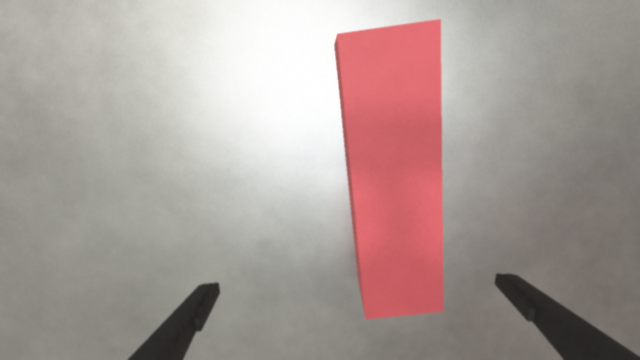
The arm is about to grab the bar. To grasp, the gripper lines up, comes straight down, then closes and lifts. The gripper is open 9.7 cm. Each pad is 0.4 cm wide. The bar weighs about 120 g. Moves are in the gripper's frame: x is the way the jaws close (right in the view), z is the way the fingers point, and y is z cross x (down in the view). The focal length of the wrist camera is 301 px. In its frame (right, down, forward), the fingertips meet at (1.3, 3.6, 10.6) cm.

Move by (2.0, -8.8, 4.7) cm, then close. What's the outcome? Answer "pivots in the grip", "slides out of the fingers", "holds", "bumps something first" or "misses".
slides out of the fingers

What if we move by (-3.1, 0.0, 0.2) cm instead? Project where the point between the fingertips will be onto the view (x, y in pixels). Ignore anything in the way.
(269, 282)
